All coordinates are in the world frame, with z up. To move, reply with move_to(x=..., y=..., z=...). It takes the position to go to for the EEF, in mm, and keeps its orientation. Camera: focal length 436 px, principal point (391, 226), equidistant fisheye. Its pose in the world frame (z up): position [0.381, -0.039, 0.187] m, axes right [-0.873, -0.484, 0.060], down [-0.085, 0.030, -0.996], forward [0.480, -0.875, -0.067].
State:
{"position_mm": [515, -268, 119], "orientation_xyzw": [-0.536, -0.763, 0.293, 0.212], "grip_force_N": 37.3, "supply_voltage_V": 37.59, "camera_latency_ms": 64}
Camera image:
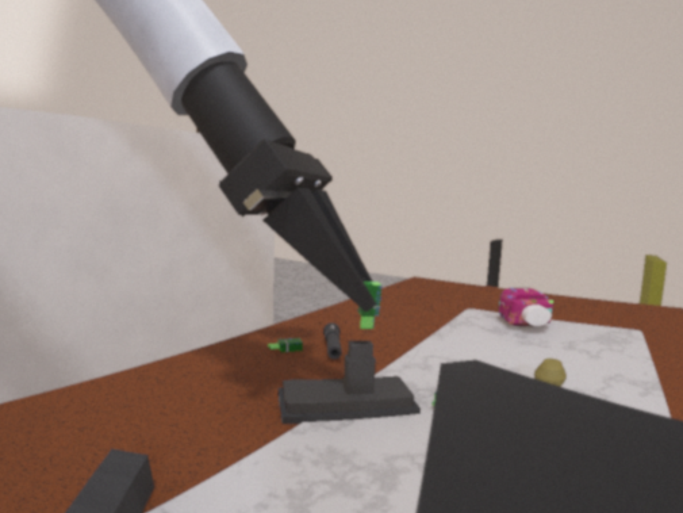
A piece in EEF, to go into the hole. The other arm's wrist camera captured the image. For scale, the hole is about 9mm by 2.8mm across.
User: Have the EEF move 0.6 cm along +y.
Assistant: move_to(x=515, y=-262, z=119)
